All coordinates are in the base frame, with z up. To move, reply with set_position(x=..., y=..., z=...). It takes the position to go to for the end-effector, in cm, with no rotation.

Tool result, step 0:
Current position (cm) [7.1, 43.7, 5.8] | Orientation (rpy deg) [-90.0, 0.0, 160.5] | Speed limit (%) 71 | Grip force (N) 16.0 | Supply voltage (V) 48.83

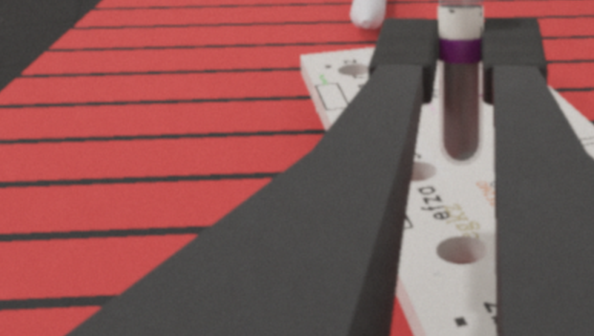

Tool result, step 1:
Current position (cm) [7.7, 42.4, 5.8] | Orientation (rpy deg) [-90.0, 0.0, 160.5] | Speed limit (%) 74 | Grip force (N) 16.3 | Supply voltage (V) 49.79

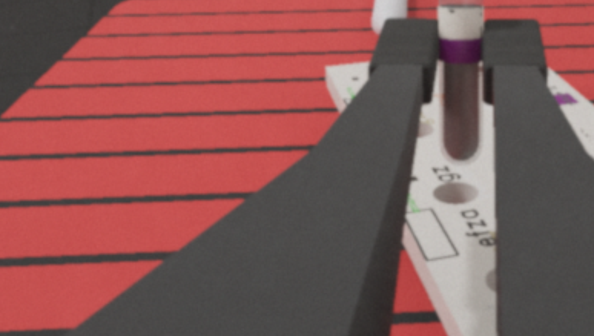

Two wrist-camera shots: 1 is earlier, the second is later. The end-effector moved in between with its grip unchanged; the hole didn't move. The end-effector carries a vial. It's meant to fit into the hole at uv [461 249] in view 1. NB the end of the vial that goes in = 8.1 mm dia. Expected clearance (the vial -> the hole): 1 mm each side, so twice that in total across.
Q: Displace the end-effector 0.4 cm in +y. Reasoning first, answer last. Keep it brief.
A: Now at [7.7, 42.4, 5.8]
Move by [0.0, 0.4, 0.0]
x: 7.7 + 0.0 = 7.7
y: 42.4 + 0.4 = 42.8
z: 5.8 + 0.0 = 5.8
Answer: set_position(x=7.7, y=42.8, z=5.8)
